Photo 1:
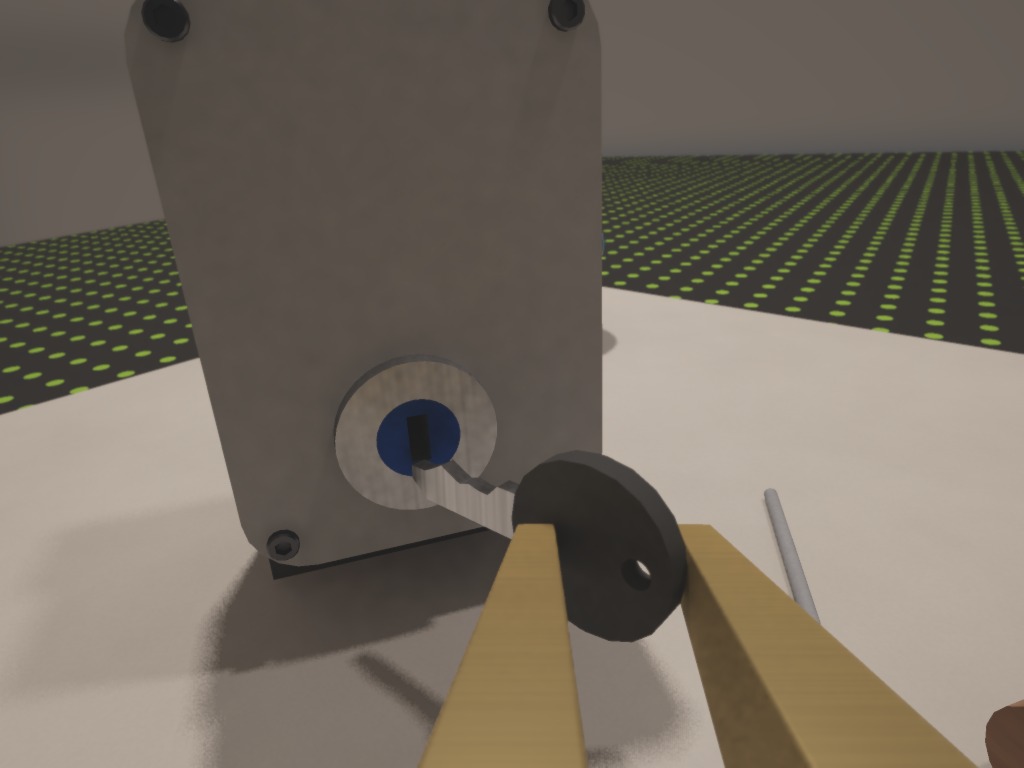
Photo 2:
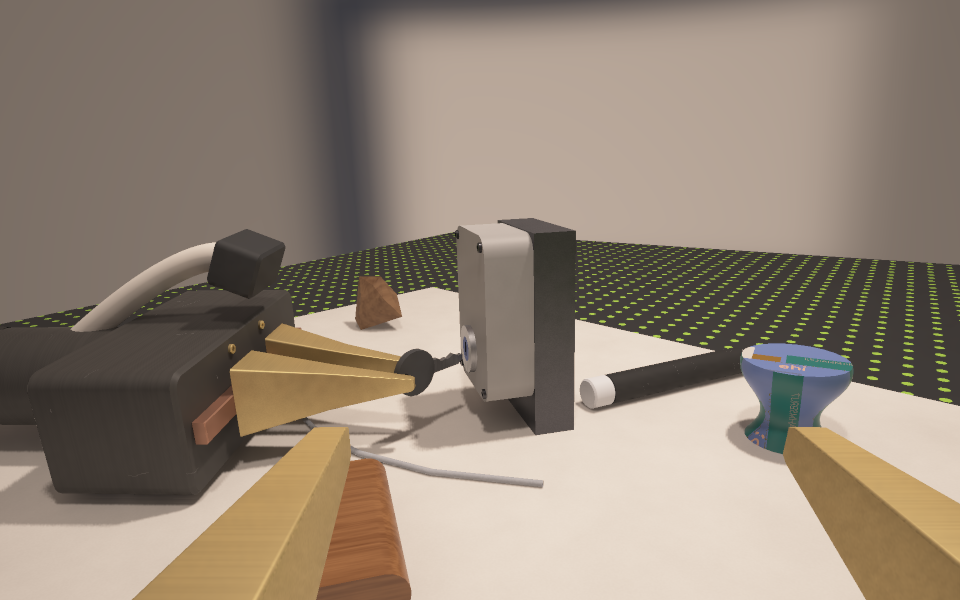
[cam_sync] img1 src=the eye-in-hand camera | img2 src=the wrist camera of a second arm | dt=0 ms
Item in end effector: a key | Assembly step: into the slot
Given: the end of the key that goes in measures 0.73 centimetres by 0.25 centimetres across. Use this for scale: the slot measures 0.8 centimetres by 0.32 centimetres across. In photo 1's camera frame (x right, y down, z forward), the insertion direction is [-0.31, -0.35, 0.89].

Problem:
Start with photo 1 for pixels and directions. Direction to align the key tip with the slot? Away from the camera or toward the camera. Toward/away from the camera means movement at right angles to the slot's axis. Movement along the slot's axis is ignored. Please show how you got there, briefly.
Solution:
Photo 1: tip at (418, 468), slot at (419, 438)
Photo 2: tip at (460, 355), slot at (465, 348)
Let g be the gap along the axis, d the offset away from photo 1's camera, and s the offset to the right in photo 1
s ≈ -1.9 mm
In photo 1 it looks 4.3 mm out along the axis: 0.46 g + 0.89 d + 0.02 s = 4.3
In photo 2 it looks 3.1 mm out along the axis: 0.98 g + 0.02 d - 0.2 s = 3.1
Solving: g = 2.7 mm, d = 3.5 mm
Answer: toward
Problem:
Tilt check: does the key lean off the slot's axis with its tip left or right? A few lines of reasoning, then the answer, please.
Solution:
Tip at (418, 468)
30 mm back along its center line: (576, 538)
If it were straight, that would be at (465, 588)
The difference has a component of 125.1 px right
At about 8.25 px/mm, that's 125.1 / 8.25 = 15.2 mm
Its tail end leans asin(15.2 / 30) = 30° that way, so its tip points left
Answer: left
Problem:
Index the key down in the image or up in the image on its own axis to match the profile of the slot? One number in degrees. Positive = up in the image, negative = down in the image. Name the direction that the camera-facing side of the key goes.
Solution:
-3
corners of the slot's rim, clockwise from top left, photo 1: (406, 417), (426, 413), (431, 458), (411, 462)
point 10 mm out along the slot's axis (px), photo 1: (431, 467)
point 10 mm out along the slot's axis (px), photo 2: (447, 350)
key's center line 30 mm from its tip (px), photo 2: (418, 370)
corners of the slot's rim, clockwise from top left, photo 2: (464, 340), (466, 342), (466, 356), (465, 354)
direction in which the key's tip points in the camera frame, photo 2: [0.70, -0.20, 0.69]
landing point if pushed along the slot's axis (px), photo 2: (465, 354)
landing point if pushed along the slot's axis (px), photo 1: (415, 460)
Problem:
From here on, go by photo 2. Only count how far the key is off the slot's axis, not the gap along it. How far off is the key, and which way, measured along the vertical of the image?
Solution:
3.2 mm toward the bottom
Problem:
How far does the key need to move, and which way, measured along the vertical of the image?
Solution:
3.2 mm toward the top
